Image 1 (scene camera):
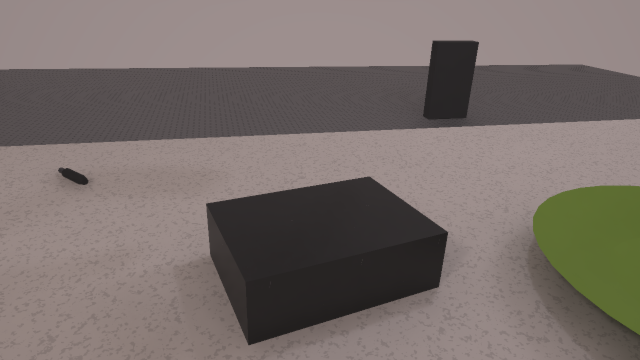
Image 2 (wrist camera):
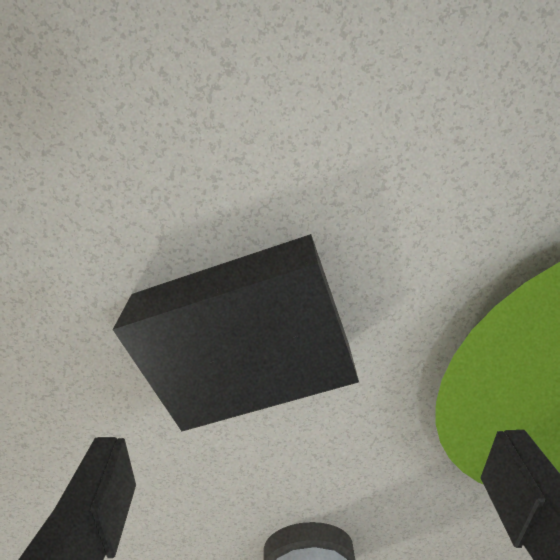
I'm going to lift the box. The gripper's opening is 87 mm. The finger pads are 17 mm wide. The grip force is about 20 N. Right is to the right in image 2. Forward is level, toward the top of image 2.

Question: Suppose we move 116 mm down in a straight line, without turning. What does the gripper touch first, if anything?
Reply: Nothing
